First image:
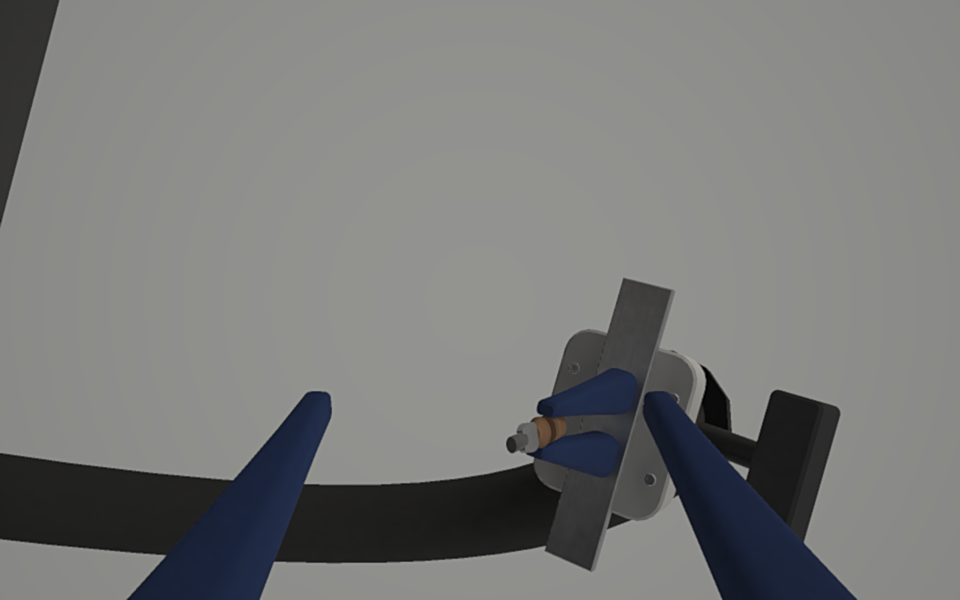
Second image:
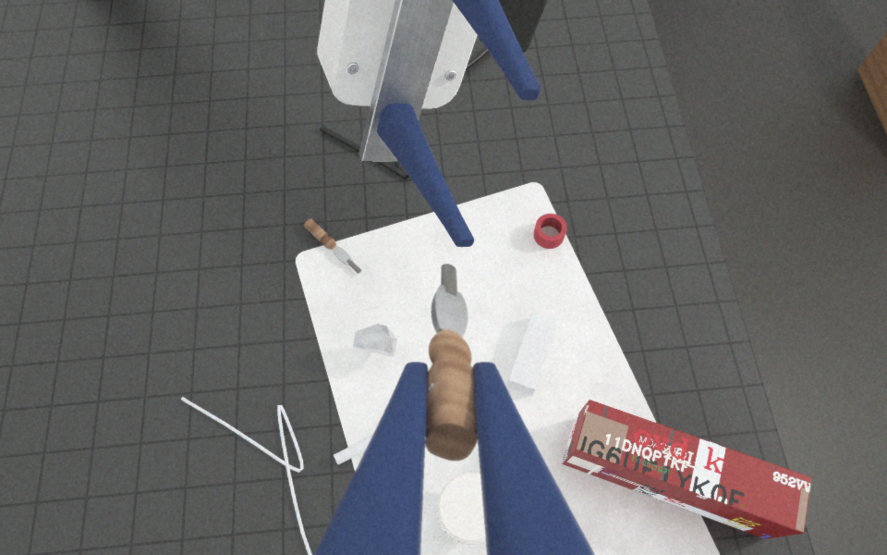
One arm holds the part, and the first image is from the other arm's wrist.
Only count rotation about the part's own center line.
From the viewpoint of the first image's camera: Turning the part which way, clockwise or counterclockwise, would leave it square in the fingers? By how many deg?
25° clockwise
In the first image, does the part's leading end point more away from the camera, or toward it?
toward
